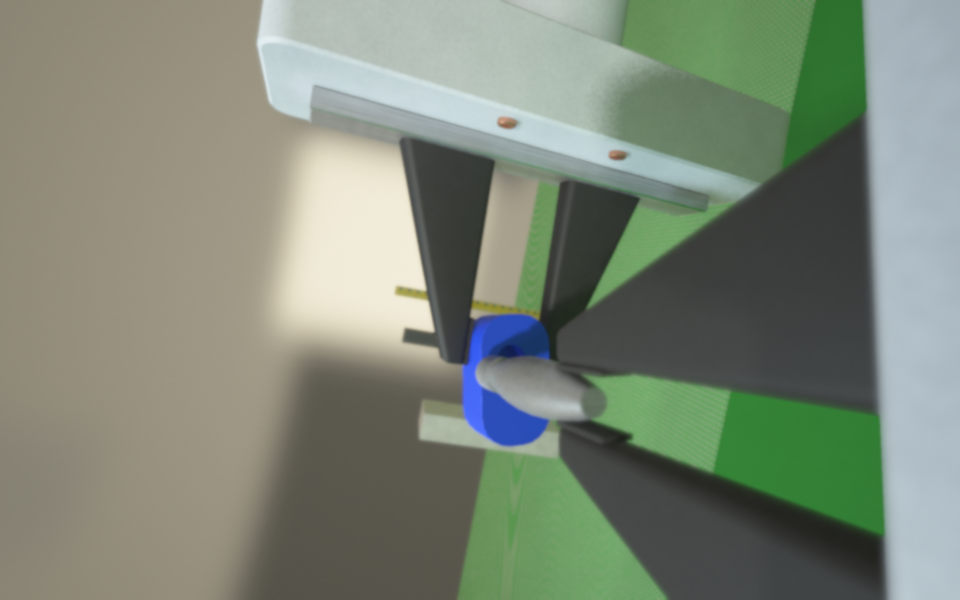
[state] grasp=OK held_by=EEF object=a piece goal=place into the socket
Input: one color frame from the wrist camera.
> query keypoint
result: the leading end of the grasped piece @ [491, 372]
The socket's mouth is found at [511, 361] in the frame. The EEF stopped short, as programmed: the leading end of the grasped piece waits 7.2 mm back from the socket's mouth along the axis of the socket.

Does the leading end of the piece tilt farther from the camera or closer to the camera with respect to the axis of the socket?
farther

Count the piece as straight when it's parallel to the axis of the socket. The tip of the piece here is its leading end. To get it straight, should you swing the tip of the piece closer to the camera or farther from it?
closer

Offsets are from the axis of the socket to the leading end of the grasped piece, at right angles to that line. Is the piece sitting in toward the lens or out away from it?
in

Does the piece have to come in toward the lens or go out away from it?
out

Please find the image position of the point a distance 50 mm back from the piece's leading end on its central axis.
[588, 401]

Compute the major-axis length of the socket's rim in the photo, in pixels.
33 px

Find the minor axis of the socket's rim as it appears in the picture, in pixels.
30 px

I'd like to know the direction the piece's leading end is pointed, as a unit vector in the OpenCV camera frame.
[-0.30, 0.05, 0.95]

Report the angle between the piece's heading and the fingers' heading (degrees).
3°

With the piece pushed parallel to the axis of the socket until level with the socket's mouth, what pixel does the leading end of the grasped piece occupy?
[481, 369]
